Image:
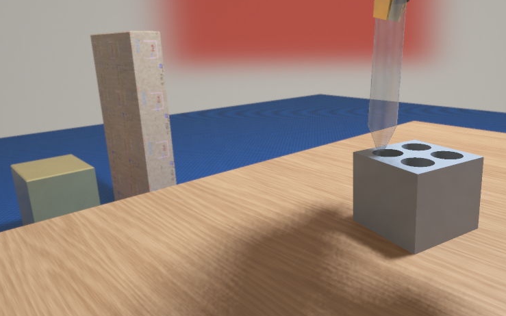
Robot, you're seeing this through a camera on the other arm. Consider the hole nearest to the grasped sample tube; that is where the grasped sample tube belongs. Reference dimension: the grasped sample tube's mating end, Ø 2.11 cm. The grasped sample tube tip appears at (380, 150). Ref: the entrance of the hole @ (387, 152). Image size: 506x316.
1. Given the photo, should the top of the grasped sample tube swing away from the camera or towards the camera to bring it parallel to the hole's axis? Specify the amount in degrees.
9° towards

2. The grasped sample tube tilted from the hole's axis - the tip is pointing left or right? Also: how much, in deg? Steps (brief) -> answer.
Tip at (380, 150)
50 mm back along its center line: (385, 83)
If it were straight, that would be at (381, 83)
The difference has a component of 3.8 px right
At about 1.4 px/mm, that's 3.8 / 1.4 = 2.7 mm
Its top leans asin(2.7 / 50) = 3° that way, so its tip points left
So: 3° left
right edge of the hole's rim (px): (403, 153)
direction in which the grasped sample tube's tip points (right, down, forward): [-0.06, 0.99, 0.10]
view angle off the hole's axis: 75°
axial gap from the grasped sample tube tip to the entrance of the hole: 1.9 mm
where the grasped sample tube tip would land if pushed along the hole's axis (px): (380, 153)
